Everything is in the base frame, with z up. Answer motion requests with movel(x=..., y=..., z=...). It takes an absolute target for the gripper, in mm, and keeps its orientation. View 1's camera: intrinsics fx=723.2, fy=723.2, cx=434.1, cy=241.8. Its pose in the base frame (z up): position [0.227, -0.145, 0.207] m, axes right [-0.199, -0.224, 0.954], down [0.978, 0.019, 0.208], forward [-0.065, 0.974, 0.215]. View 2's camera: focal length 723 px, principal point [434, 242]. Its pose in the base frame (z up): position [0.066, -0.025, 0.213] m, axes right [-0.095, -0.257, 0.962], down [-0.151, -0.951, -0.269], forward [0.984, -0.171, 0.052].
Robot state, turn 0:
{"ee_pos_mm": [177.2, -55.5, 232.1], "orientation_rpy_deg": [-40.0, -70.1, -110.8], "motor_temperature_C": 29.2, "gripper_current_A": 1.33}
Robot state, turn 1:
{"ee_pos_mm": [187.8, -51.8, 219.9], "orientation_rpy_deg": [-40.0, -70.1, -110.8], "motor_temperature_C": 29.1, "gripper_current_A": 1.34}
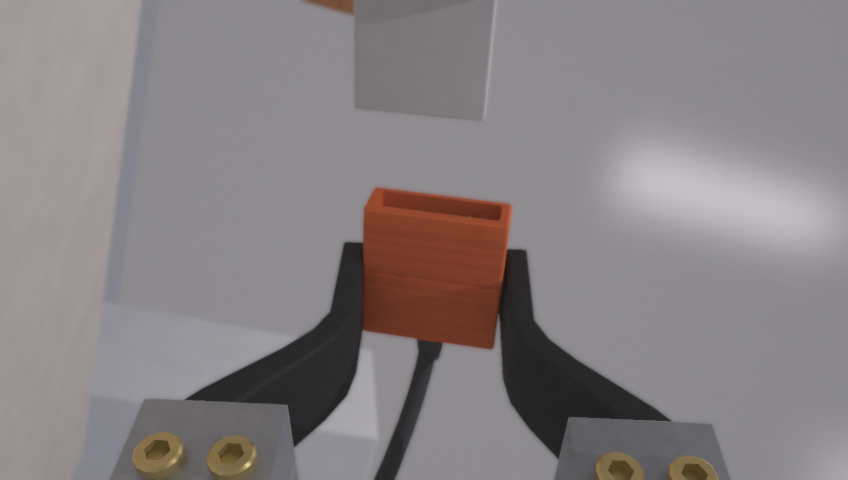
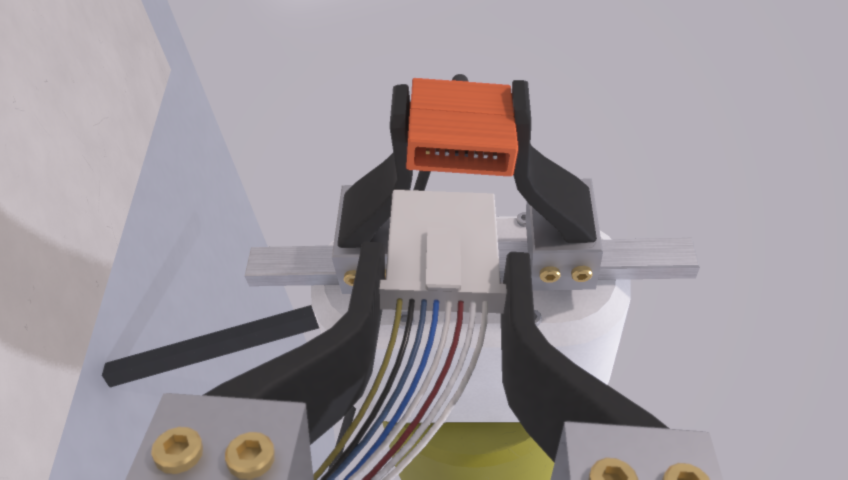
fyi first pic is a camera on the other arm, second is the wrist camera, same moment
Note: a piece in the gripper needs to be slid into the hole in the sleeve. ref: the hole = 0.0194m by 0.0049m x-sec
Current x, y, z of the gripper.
[187.8, -51.8, 219.9]
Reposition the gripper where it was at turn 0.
movel(x=177.2, y=-55.5, z=232.1)
